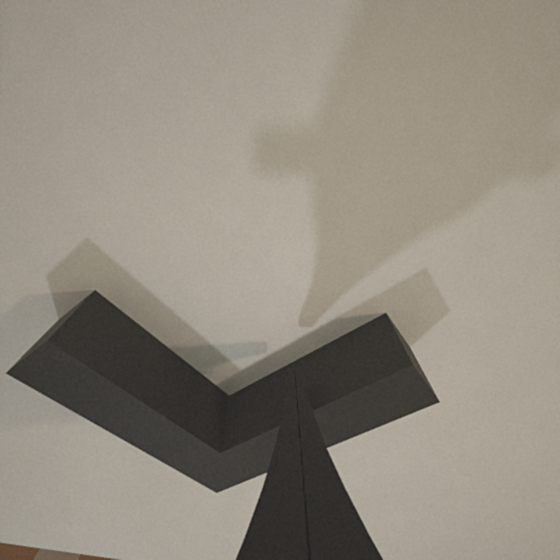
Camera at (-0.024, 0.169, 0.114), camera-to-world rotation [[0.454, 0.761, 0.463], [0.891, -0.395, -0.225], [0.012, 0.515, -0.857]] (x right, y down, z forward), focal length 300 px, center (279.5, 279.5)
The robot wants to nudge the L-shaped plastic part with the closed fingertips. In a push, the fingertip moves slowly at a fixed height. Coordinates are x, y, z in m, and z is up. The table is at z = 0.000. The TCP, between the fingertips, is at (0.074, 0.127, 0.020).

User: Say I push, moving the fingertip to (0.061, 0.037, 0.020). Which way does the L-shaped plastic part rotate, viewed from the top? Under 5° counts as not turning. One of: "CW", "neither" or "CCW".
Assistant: CCW

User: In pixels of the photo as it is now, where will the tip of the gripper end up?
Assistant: (119, 415)

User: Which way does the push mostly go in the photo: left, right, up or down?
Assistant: left

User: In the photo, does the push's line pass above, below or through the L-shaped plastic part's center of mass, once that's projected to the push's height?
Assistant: Above it

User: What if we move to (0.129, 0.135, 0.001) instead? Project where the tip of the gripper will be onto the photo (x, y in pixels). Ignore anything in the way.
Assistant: (345, 401)

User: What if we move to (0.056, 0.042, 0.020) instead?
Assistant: (120, 406)
